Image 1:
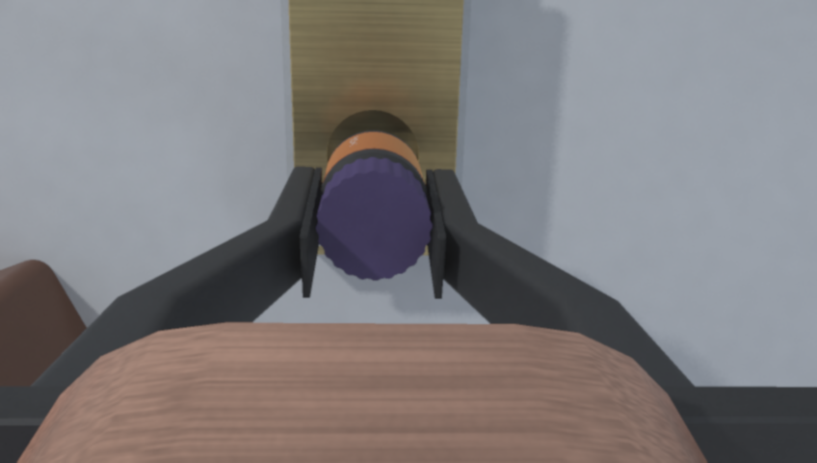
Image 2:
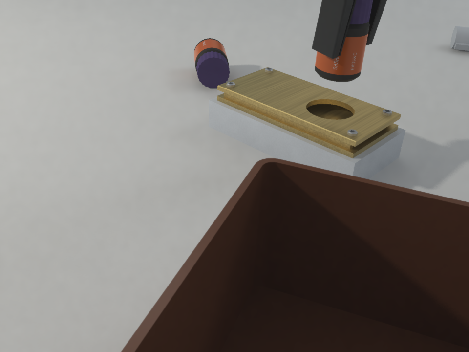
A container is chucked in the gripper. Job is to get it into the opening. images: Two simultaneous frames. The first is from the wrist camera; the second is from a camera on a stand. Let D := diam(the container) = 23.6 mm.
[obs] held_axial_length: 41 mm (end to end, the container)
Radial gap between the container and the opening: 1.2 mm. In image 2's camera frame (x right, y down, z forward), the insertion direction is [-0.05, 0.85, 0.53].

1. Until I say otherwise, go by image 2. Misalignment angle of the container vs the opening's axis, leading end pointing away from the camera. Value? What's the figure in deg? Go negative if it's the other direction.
-0.3
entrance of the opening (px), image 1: [373, 156]
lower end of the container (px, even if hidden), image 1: [373, 175]
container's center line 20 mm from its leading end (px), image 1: [373, 197]
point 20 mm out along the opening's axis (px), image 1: [372, 173]
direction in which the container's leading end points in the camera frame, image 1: [-0.05, -0.32, 0.94]
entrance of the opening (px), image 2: [330, 109]
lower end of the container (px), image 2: [336, 74]
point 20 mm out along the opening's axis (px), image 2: [335, 73]
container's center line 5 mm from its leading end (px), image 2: [338, 65]
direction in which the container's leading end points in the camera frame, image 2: [-0.05, 0.85, 0.53]
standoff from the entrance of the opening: 19.5 mm
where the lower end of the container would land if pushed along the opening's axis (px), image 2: [331, 109]
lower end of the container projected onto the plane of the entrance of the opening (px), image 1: [373, 158]
